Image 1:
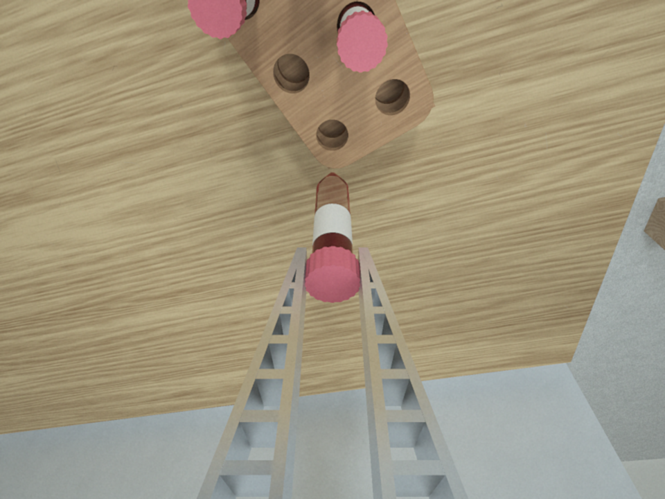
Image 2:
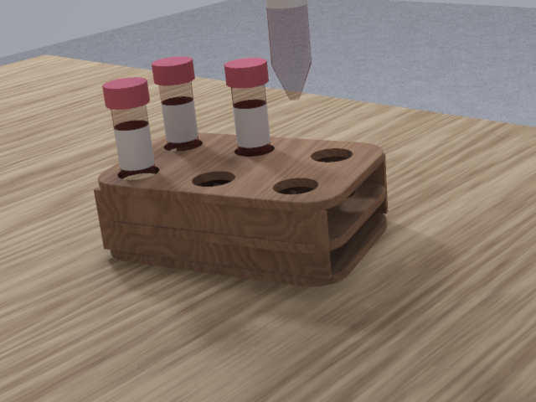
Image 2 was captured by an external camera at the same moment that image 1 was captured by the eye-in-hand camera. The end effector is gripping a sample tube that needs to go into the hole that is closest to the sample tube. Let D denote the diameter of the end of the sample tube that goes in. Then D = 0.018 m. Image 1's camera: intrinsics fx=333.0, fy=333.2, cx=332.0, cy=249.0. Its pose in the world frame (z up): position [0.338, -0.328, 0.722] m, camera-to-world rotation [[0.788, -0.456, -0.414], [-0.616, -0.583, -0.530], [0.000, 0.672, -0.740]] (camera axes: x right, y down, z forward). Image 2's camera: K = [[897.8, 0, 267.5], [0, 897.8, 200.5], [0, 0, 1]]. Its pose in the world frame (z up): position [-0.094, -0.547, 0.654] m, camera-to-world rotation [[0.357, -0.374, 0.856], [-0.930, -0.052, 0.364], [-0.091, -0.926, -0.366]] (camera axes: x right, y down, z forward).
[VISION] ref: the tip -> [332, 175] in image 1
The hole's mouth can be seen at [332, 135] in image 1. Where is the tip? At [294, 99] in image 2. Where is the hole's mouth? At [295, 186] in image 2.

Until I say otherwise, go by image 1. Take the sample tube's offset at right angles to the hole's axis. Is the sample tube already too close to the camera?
No
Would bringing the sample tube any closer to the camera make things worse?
No
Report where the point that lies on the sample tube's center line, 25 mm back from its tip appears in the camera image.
[332, 199]
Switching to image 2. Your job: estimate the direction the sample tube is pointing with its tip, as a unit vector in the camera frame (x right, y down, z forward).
[0.09, 0.93, 0.37]
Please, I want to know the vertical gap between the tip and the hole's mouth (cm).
4.4
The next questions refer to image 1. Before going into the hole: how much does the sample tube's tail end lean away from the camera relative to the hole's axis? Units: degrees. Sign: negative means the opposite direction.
0
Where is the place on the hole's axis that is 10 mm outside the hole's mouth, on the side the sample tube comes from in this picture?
[332, 142]
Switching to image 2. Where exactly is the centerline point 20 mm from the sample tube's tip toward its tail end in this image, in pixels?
[290, 55]
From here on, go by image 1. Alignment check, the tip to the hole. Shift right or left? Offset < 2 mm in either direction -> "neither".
neither
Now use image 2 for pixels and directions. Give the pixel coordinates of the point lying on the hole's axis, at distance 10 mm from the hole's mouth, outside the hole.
[293, 166]
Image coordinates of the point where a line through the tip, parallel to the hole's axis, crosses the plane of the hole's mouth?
[302, 188]
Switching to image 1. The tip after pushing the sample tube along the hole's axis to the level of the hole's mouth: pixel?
[332, 143]
